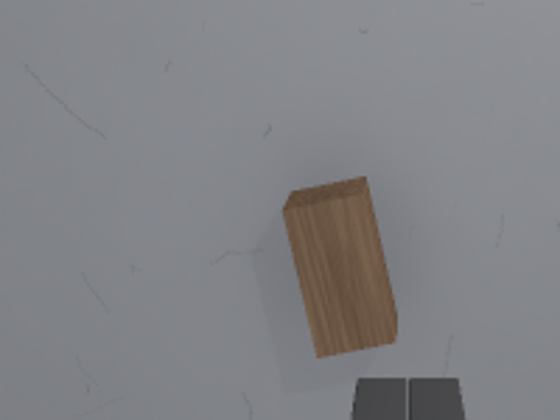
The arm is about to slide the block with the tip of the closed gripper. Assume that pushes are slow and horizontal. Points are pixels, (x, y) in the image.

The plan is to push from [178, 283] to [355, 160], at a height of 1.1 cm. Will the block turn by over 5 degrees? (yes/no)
yes
